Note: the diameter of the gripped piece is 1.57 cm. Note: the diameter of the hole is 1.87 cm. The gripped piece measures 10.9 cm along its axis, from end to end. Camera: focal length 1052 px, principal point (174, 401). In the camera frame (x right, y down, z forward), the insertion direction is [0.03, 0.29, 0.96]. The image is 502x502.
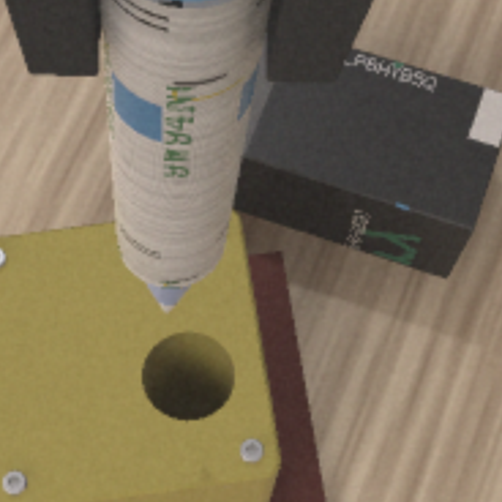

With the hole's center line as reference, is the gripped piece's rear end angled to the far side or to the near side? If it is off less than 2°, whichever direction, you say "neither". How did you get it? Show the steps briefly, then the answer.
If it were straight, the gripped piece would be seen about 22° from end-on
It's seen about 19° from end-on
Its rear end leans 22 - 19 = 3° to the near side, so its lower end points to the far side
Answer: near side
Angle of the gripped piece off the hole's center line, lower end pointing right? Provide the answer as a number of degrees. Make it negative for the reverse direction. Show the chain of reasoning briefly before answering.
Lower end at (167, 307)
50 mm back along its center line: (174, 180)
If it were straight, that would be at (153, 161)
The difference has a component of 19.3 px right
At about 7.88 px/mm, that's 19.3 / 7.88 = 2.4 mm
Its rear end leans asin(2.4 / 50) = 3° that way, so its lower end points left
Answer: -3
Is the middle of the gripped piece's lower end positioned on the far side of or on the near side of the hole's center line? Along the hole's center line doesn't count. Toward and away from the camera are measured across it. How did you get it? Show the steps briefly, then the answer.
Lower end at (167, 307), hole at (188, 375)
Gap along the axis ≈ 30.0 mm
Pushed straight in, it lands at (172, 363)
Its miss has a component of 13.5 px to the far side
Scale that way ≈ 4.75 px/mm
Offset = 13.5 / 4.75 = 2.8 mm
Answer: far side
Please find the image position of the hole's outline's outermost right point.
(235, 372)
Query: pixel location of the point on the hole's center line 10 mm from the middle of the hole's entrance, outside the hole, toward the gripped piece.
(187, 359)
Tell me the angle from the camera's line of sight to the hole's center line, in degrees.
18°
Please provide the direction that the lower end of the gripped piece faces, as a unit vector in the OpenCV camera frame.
[-0.03, 0.24, 0.97]
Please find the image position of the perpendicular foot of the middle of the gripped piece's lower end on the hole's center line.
(185, 321)
